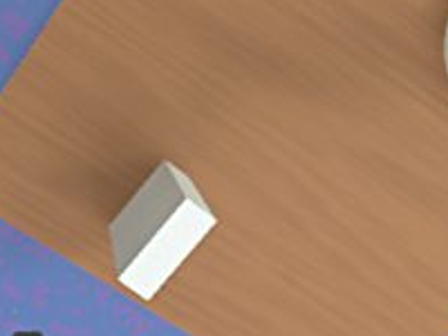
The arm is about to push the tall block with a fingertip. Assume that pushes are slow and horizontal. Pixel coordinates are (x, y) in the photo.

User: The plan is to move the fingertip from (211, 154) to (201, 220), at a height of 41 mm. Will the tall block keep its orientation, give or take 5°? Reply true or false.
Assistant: false
